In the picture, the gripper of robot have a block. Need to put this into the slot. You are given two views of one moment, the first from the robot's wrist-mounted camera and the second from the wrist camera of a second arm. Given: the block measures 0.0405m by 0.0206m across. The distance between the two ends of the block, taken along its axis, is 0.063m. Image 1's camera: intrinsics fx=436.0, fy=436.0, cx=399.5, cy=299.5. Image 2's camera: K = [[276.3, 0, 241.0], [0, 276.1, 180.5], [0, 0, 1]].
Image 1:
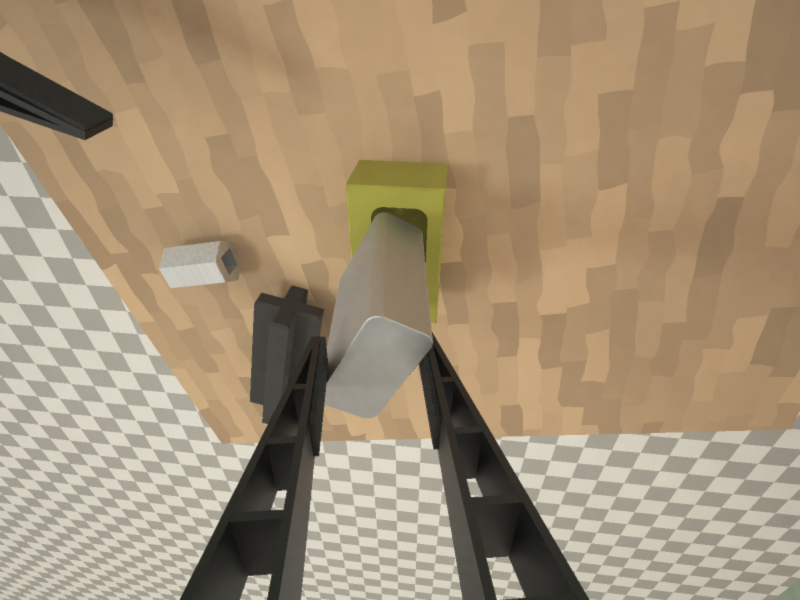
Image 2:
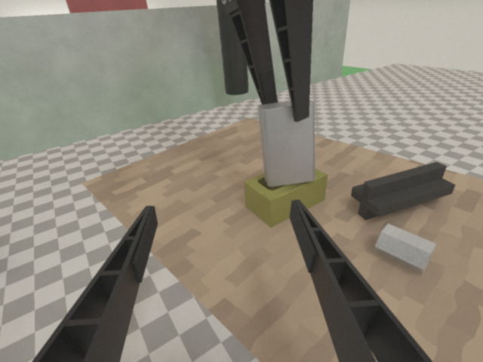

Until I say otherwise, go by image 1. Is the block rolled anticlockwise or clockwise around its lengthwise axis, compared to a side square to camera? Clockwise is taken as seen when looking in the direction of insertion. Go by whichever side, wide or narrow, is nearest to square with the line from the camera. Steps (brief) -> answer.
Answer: Across its tip, its midline runs from (356, 249) to (401, 269)
Square to the camera, that would run from (354, 258) to (404, 261)
So it's rolled about 24° clockwise
So: clockwise
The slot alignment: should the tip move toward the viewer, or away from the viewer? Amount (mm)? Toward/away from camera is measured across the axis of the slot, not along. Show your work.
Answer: Image 1: tip at (379, 259), slot at (399, 255)
Image 2: tip at (289, 178), slot at (282, 177)
Let g be the gap along the axis, d the offset away from image 1's camera, and s the offset to the right in image 1
s ≈ -7.3 mm
In image 1 it looks 3.5 mm out along the axis: 0.52 g + 0.85 d + 0.03 s = 3.5
In image 2 it looks -0.8 mm out along the axis: 0.86 g + 0.24 d + 0.45 s = -0.8
Solving: g = 2.0 mm, d = 3.1 mm
So: 3.1 mm toward
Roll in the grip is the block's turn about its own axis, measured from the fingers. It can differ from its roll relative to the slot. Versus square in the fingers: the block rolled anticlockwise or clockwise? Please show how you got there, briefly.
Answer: Across its tip, its midline runs from (356, 249) to (401, 269)
Square in the fingers, that would run from (354, 259) to (404, 259)
So it's rolled about 28° clockwise
So: clockwise
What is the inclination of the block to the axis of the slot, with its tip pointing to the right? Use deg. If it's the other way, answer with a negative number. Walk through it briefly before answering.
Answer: Tip at (379, 259)
50 mm back along its center line: (374, 342)
If it were straight, that would be at (355, 341)
The difference has a component of 18.3 px to the right
At about 3.16 px/mm, that's 18.3 / 3.16 = 5.8 mm
Its rear end leans asin(5.8 / 50) = 7° that way, so its tip points to the left
So: -7
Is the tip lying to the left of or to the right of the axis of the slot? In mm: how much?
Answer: 7.3 mm left
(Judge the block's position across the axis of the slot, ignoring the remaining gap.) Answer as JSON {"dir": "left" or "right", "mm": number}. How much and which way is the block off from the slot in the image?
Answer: {"dir": "left", "mm": 7.3}
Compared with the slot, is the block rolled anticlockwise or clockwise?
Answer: clockwise
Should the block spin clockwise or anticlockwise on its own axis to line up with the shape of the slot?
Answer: anticlockwise
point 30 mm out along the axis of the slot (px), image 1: (389, 298)
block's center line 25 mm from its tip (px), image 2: (287, 151)
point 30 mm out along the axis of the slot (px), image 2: (282, 146)
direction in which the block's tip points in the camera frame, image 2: [0.12, 0.90, 0.43]
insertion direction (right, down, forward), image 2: [0.06, 0.85, 0.52]
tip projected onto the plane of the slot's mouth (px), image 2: (289, 181)
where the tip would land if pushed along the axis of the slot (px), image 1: (380, 257)
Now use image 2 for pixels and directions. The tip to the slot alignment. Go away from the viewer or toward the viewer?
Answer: away
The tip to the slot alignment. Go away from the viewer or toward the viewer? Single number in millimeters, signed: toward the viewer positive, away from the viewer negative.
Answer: -4.9
